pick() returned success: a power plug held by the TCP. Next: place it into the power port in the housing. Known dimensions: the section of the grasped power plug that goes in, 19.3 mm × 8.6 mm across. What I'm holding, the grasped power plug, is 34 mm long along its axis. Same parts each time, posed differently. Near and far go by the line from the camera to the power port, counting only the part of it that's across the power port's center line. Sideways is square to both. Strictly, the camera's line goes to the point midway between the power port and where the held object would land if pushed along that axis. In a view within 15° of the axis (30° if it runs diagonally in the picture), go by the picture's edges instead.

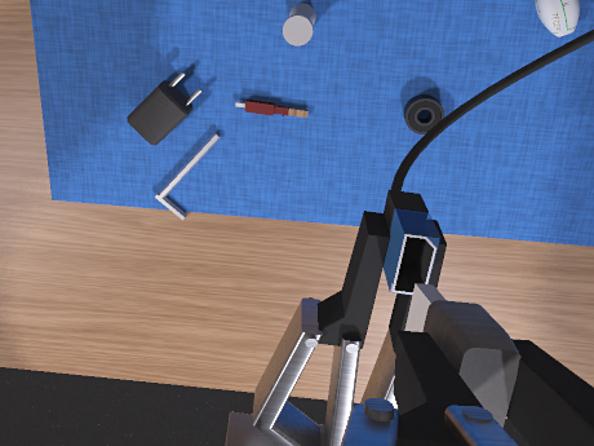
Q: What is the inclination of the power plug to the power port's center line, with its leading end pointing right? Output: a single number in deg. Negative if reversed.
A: -11
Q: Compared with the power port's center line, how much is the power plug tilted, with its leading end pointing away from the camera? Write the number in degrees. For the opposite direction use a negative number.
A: 4
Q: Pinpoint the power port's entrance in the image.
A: (414, 265)

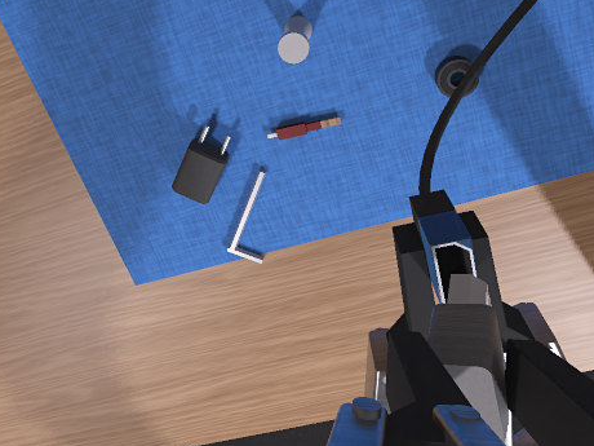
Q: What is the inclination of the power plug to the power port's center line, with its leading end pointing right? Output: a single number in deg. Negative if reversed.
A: 19
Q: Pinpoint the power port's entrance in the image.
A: (456, 274)

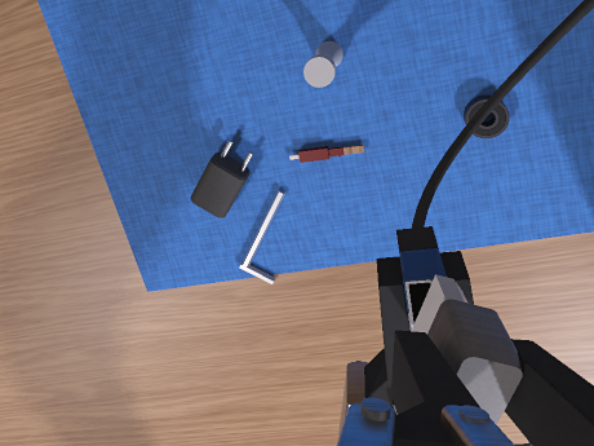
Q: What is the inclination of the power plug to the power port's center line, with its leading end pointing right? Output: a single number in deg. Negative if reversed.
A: -5
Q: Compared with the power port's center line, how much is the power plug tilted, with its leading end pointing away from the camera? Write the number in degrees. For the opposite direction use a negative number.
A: -4
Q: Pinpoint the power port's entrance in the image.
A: (429, 313)
